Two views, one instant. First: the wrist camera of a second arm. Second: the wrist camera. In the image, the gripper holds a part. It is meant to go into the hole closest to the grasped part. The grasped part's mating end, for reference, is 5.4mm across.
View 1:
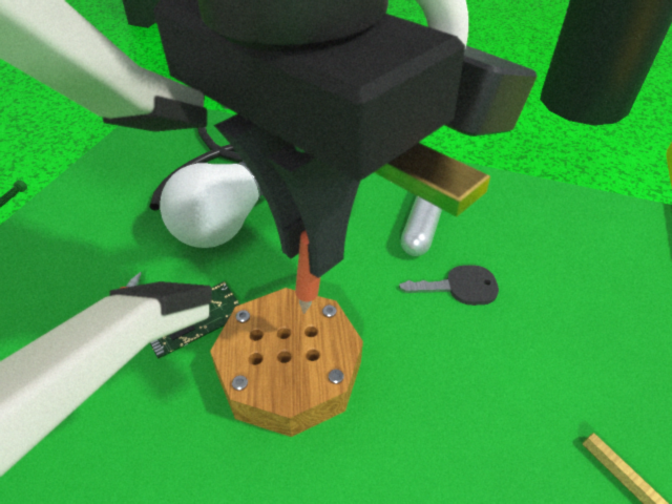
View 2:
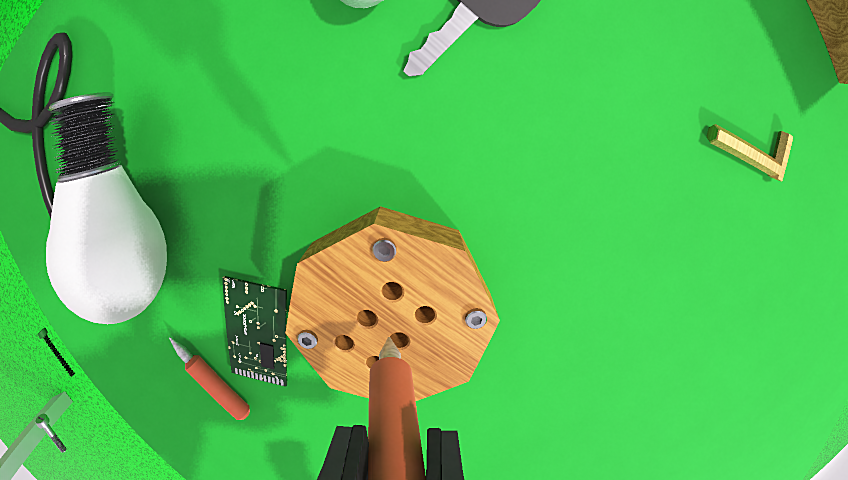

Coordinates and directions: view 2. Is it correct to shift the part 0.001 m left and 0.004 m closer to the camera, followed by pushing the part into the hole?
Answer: No. Tilt the part's back end 5° left and 3° farther from the camera, pivoting on its leading end. Then make that move, and push it straight in.
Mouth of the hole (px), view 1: [311, 331]
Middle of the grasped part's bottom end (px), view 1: [304, 313]
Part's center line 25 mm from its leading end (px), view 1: [308, 278]
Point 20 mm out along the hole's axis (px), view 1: [310, 305]
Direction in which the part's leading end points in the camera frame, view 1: [-0.11, 0.68, 0.73]
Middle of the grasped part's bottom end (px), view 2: [389, 338]
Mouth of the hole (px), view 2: [391, 292]
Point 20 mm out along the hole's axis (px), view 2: [387, 329]
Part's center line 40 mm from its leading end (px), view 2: [395, 455]
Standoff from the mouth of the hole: 0.018 m
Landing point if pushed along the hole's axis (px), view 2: [393, 303]
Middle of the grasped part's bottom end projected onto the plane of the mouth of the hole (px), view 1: [304, 336]

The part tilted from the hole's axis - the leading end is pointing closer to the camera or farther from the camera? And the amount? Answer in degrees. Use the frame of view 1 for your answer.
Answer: Farther, 2°

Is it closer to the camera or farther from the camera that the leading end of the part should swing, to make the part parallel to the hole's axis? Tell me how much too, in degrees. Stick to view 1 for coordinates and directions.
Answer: Closer, 2°

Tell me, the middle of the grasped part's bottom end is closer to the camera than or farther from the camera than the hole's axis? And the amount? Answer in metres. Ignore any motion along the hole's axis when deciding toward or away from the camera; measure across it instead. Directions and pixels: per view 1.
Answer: Closer, 0.003 m

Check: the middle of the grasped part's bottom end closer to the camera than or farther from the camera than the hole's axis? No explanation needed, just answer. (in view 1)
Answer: Closer
